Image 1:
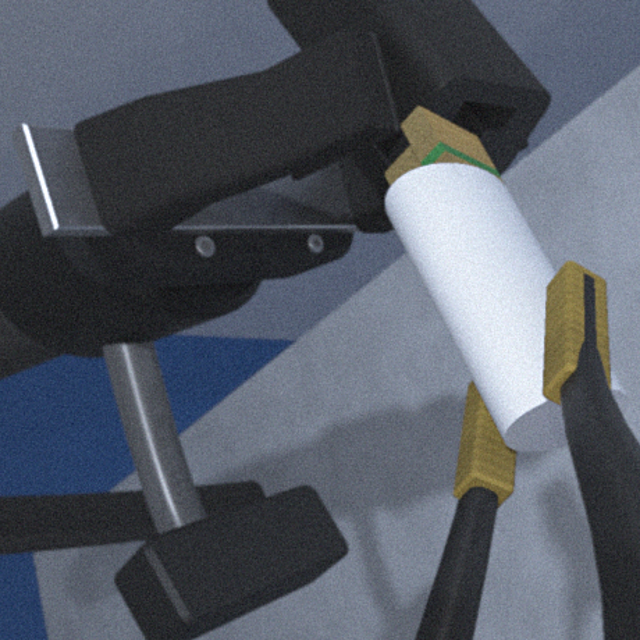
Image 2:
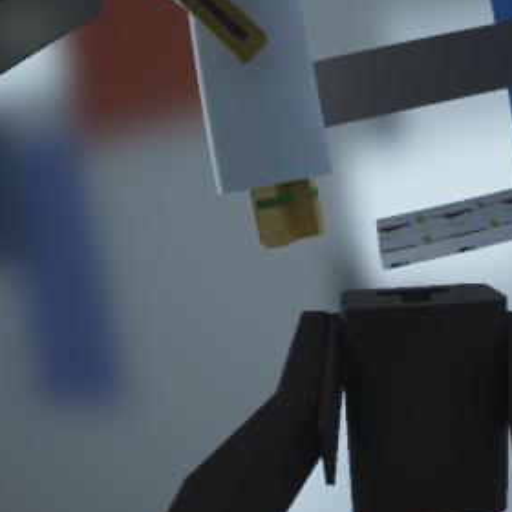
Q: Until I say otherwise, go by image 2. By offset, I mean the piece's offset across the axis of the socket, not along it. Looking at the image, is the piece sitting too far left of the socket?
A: Yes
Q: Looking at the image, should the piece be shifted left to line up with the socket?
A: No
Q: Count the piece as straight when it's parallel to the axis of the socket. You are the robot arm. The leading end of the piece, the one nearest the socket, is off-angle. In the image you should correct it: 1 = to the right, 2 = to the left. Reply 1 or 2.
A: 2
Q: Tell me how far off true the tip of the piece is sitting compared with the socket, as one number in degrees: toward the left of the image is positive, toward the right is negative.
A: -9°
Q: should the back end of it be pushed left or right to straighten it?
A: right
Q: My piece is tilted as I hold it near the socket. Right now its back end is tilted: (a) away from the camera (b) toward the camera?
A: b
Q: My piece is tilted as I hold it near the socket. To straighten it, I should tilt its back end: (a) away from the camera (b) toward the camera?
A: a
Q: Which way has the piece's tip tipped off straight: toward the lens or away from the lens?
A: Away from the lens, by 3°.
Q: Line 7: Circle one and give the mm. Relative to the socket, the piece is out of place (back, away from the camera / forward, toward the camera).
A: Back, away from the camera, 6.2 mm
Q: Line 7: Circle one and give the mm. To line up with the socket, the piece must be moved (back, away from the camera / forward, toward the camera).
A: Forward, toward the camera, 6.2 mm
